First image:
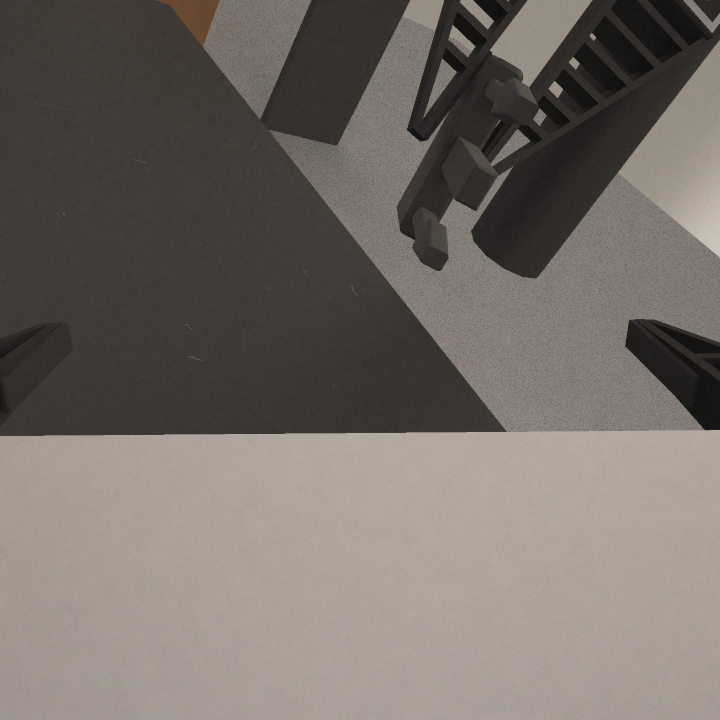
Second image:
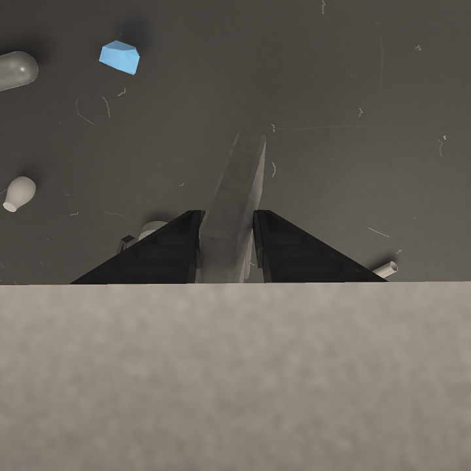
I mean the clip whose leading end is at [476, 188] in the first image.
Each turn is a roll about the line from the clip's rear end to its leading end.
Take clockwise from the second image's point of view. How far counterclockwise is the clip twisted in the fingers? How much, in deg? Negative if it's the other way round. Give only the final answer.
-11.9
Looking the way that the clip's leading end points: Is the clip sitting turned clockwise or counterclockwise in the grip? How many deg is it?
11.9° clockwise
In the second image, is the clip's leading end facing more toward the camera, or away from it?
Away
